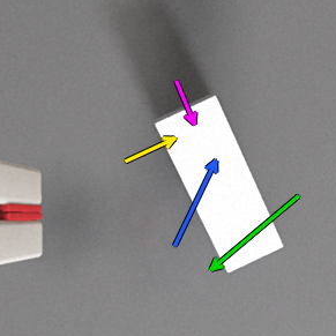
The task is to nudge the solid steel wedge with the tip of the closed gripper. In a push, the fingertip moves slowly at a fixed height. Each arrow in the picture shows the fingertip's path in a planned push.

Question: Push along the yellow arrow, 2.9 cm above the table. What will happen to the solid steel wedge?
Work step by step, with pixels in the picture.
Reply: The push goes from (126, 161) to (174, 138).
In the picture, it goes mostly right.
The center of mass is at (211, 165).
The push's line passes above the center of mass.
Pushing right, above the center of mass, turns it clockwise.
Answer: It slides, and turns clockwise by about 15° (seen from above).
